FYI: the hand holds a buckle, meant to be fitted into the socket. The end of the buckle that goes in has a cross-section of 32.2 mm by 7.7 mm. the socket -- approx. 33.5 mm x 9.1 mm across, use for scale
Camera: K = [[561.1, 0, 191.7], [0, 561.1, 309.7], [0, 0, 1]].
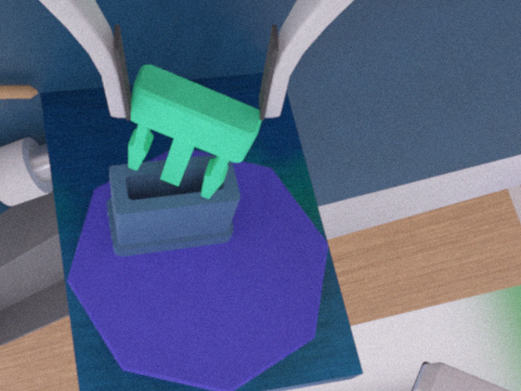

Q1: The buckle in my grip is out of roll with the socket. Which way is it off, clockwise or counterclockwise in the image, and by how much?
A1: Clockwise, by 27°.
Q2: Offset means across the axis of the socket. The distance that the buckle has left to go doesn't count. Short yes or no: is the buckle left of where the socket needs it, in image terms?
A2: Yes
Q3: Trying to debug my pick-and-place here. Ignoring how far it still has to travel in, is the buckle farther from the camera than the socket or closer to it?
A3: Farther
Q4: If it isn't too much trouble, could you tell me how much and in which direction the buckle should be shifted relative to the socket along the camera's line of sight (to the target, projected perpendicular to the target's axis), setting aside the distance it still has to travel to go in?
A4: 1.0 mm toward the camera
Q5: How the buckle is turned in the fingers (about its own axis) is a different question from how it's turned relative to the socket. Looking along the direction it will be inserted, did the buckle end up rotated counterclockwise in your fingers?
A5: No
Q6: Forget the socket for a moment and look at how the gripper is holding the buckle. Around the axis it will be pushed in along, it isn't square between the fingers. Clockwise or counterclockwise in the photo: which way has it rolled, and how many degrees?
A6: clockwise, 17 degrees
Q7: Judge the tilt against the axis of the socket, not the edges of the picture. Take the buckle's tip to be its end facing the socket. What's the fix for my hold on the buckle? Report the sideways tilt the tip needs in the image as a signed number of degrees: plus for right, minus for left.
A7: 7°
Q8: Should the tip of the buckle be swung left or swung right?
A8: It should be swung right.
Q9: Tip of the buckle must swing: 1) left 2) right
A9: 2
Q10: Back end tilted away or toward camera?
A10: away
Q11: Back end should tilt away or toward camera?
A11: toward
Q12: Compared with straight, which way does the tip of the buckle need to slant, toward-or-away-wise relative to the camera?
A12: Away from the camera
